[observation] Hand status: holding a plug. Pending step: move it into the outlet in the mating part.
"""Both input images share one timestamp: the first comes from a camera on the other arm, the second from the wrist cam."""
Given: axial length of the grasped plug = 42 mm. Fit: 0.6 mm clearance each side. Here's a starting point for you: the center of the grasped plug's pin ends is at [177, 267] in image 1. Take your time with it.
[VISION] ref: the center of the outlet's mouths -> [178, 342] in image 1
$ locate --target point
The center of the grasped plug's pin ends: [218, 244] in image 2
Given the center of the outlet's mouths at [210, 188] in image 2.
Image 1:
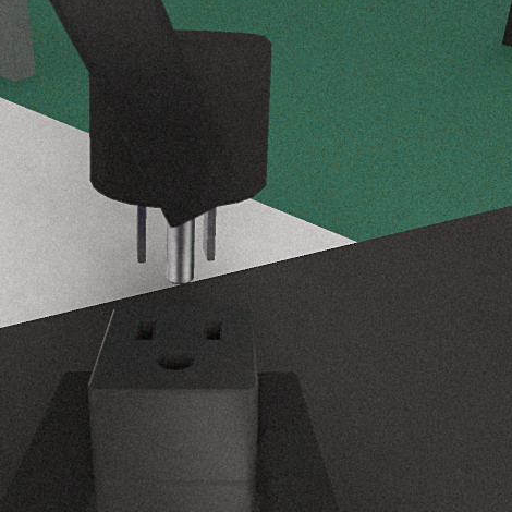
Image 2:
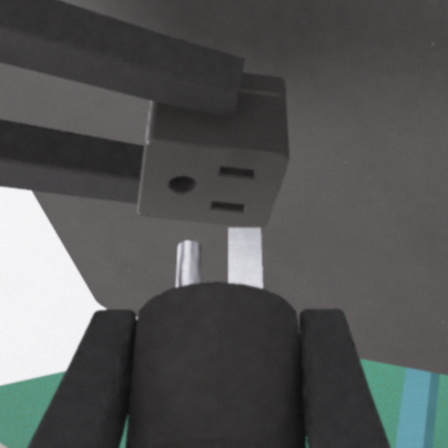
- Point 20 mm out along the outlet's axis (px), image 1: [176, 239]
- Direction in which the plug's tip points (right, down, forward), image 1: [-0.03, 0.98, 0.20]
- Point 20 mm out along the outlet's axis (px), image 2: [206, 271]
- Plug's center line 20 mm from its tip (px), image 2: [217, 341]
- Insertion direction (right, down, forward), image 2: [0.01, -0.69, 0.72]
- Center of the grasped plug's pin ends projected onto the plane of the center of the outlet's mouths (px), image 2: [220, 189]
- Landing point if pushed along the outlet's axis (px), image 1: [178, 336]
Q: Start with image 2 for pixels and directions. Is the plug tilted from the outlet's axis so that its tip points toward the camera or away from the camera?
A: Toward
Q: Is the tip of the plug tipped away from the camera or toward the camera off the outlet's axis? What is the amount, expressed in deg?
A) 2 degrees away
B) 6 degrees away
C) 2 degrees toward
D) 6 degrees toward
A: C
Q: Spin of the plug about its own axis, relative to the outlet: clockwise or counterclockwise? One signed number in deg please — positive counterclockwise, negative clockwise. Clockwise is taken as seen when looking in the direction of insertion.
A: 8
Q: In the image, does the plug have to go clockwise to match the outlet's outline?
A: Yes.
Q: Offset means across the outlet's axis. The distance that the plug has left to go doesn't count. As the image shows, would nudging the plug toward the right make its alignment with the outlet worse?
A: Yes
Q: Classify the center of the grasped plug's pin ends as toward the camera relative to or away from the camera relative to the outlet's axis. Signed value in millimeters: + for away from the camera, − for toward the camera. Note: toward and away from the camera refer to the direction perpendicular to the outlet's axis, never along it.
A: 0.2
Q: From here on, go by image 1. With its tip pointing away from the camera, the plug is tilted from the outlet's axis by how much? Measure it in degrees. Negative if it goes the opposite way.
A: -1
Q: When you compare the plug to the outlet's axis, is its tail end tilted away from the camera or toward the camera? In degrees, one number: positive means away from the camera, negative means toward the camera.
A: 1
